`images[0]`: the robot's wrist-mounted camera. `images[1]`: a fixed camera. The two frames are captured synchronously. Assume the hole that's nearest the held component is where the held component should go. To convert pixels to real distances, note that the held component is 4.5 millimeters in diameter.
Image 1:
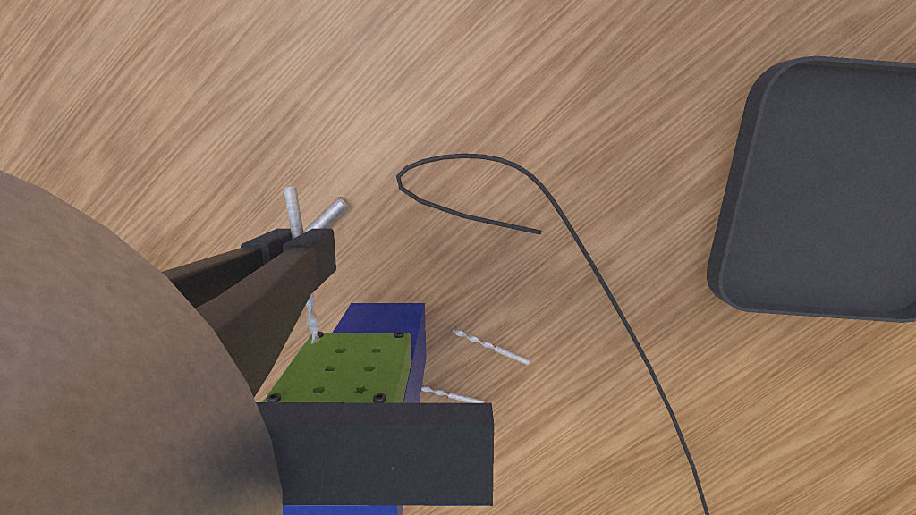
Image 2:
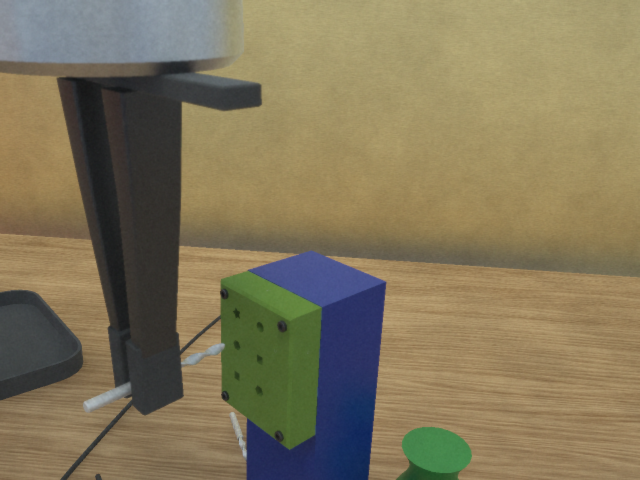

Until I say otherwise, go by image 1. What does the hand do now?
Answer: Tilt the held component's rear end 3° right, pivoting on its leading end. Shift the held component 0.6 mm left and 2.3 mm closer to the camera. Then guide it straight in.
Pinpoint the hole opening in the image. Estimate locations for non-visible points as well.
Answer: (319,389)
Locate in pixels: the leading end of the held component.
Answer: (315,341)
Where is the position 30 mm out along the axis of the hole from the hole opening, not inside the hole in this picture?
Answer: (312,324)
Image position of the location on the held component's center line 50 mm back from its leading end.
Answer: (295,222)
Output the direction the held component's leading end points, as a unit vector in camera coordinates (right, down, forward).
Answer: [0.06, 0.96, 0.28]
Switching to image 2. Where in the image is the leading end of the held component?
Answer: (222,346)
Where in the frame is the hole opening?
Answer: (260,327)
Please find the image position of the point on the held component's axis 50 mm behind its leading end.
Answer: (119,392)
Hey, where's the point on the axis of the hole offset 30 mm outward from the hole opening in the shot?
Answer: (205,348)
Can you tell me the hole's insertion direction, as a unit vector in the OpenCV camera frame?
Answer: [0.71, -0.21, 0.67]
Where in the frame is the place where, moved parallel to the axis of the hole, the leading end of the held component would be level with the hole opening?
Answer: (260,331)
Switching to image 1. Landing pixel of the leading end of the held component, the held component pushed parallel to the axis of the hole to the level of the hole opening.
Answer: (320,386)
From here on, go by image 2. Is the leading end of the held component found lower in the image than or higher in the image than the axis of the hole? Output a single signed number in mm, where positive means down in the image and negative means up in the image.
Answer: 2.0
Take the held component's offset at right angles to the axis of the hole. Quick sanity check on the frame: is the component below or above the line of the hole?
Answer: Below
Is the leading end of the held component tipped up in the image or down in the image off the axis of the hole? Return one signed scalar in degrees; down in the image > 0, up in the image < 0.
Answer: -2
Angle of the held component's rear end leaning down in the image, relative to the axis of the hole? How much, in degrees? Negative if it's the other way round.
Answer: 2
